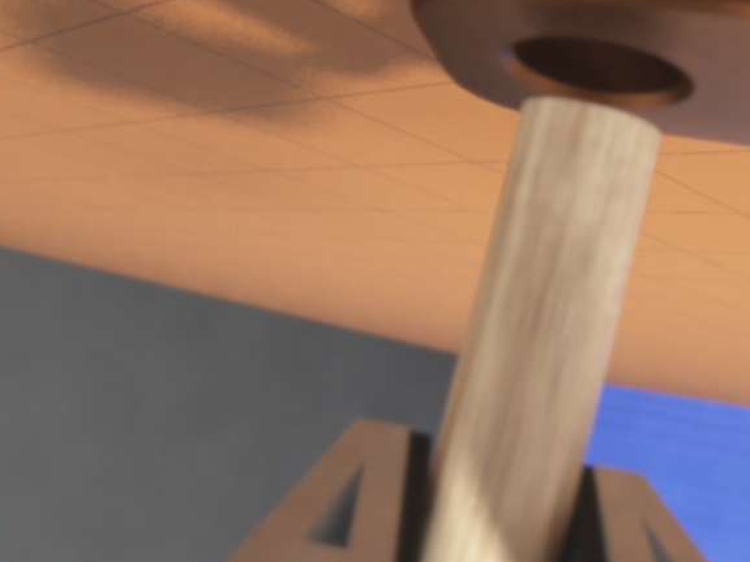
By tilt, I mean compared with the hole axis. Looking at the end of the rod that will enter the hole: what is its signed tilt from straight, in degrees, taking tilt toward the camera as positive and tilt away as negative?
3.9°
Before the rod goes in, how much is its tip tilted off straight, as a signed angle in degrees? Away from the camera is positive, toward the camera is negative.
-3.9°
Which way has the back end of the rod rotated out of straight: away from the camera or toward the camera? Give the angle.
Away from the camera, 3.9°
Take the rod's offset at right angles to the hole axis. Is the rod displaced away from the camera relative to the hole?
No
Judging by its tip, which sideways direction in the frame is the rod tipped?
Right
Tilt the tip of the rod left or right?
Left
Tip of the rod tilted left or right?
Right
